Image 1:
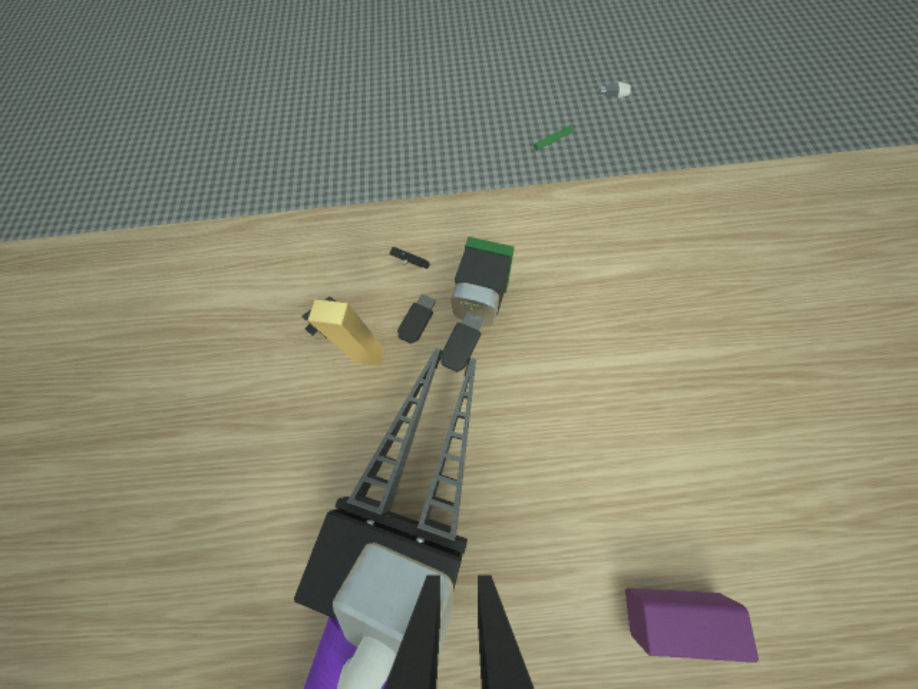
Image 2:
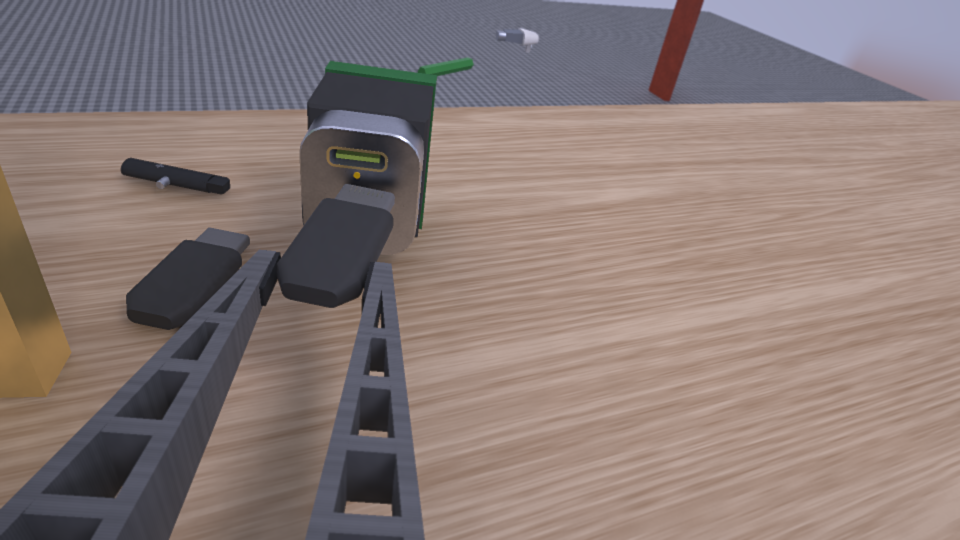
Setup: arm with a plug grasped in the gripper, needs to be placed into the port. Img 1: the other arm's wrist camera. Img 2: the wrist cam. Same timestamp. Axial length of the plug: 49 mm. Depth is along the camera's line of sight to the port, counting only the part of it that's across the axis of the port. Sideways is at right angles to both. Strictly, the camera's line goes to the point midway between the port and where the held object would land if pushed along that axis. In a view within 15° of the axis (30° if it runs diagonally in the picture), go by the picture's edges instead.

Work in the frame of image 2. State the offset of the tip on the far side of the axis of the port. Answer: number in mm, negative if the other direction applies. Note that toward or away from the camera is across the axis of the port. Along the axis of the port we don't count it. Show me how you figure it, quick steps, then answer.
Image 2: tip at x=369, y=194, port at x=357, y=159
Image 1: tip at x=475, y=315, port at x=471, y=305
Let g be the gap along the axis, d the offset away from image 2's camera, and s the offset to the right in image 2
s ≈ 6.6 mm
In image 2 it looks 8.8 mm out along the axis: 0.46 g + 0.89 d - 0.03 s = 8.8
In image 1 it looks 7.0 mm out along the axis: 0.9 g + 0.43 d + 0.04 s = 7.0
Solving: g = 3.5 mm, d = 8.3 mm
Final answer: 8.3

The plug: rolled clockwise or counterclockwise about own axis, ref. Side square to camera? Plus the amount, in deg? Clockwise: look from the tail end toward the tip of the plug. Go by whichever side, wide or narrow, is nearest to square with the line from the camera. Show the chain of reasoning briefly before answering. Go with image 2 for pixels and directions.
Across its tip, its midline runs from x=343, y=189 to x=394, y=199
Square to the camera, that would run from x=345, y=180 to x=392, y=208
So it's rolled about 24° counterclockwise
Final answer: counterclockwise, 24 deg

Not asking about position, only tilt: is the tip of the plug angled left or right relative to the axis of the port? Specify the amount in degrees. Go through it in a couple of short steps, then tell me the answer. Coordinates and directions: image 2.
Tip at x=369, y=194
30 mm back along its center line: x=336, y=250
If it were straight, that would be at x=353, y=248
The difference has a component of 15.9 px left
At about 3.82 px/mm, that's 15.9 / 3.82 = 4.2 mm
Its tail end leans asin(4.2 / 30) = 8° that way, so its tip points right
Final answer: right, 8 deg

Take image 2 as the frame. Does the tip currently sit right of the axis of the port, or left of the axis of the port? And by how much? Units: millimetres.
right, 6.6 mm

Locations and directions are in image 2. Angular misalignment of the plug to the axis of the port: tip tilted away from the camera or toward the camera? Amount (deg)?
toward, 5 deg
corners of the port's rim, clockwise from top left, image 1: x=461, y=301, x=481, y=306, x=481, y=309, x=461, y=304
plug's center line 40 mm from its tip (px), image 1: x=454, y=358
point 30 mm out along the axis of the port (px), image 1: x=460, y=338
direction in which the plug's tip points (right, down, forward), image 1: [0.43, -0.87, 0.24]
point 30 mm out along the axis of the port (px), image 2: x=339, y=209
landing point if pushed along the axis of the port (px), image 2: x=370, y=188
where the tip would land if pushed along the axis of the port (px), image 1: x=476, y=311

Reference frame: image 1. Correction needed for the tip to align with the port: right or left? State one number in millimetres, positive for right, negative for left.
-5.7
